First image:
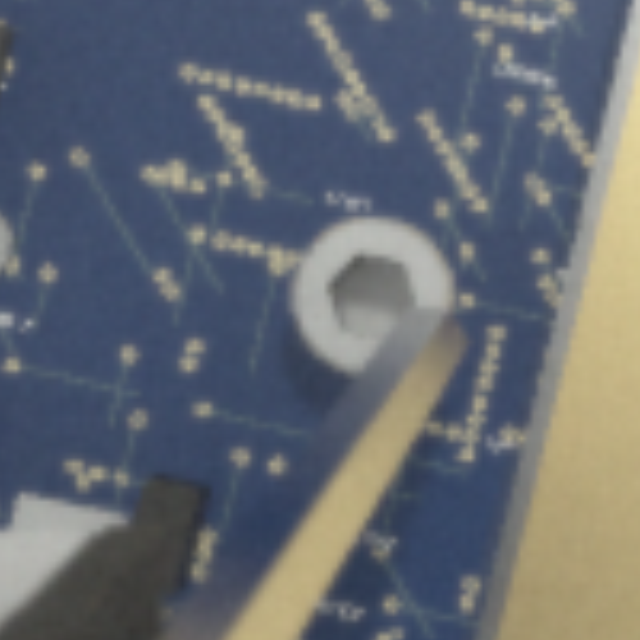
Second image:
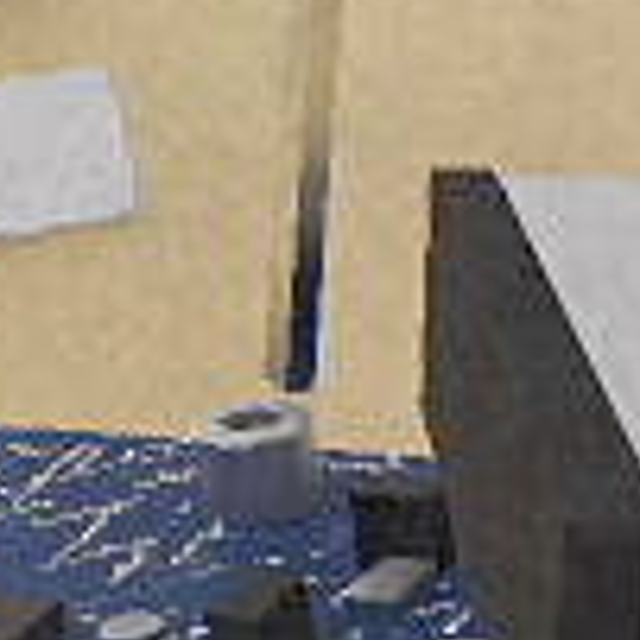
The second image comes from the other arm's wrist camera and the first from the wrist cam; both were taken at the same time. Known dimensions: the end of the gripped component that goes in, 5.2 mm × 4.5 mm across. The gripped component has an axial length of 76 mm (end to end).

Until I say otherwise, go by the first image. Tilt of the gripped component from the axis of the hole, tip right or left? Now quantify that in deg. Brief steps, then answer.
Tip at (429, 341)
50 mm back along its center line: (275, 573)
If it were straight, that would be at (376, 319)
The difference has a component of 102.0 px left
At about 22.63 px/mm, that's 102.0 / 22.63 = 4.5 mm
Its rear end leans asin(4.5 / 50) = 5° that way, so its tip points right
Answer: 5° right

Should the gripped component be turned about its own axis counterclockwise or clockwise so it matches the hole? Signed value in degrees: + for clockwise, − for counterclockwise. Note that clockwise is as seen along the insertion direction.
13

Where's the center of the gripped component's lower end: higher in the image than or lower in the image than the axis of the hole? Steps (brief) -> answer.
Tip at (429, 341), hole at (371, 296)
Gap along the axis ≈ 1.7 mm
Pushed straight in, it lands at (430, 341)
Its miss has a component of 45.4 px down in the image
Scale that way ≈ 15.47 px/mm
Offset = 45.4 / 15.47 = 2.9 mm
Answer: lower

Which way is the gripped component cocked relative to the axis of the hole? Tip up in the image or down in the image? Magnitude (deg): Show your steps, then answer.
Tip at (429, 341)
50 mm back along its center line: (275, 573)
If it were straight, that would be at (376, 319)
The difference has a component of 253.9 px down in the image
At about 22.44 px/mm, that's 253.9 / 22.44 = 11.3 mm
Its rear end leans asin(11.3 / 50) = 13° that way, so its tip points up in the image
Answer: 13° up
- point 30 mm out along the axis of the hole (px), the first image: (332, 275)
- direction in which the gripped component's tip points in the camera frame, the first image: [0.01, -0.17, 0.98]
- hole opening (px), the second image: (251, 418)
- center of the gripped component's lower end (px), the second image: (292, 381)
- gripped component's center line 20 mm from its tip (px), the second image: (306, 168)
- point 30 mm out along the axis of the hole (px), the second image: (199, 77)
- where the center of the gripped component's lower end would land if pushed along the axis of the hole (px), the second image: (295, 400)
